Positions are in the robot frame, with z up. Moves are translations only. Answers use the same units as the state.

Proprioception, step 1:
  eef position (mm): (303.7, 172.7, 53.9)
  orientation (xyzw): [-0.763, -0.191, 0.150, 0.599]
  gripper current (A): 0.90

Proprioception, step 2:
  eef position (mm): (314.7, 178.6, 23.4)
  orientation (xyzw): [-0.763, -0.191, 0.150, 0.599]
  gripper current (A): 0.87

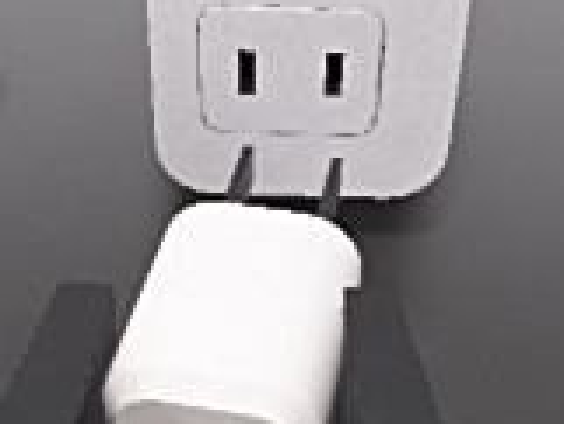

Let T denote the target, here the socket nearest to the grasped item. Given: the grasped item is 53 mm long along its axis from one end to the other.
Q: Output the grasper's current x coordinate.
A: 314.7
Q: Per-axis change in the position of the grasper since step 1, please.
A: (11.0, 5.9, -30.5)
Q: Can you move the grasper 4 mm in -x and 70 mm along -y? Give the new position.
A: (310.7, 108.6, 23.4)
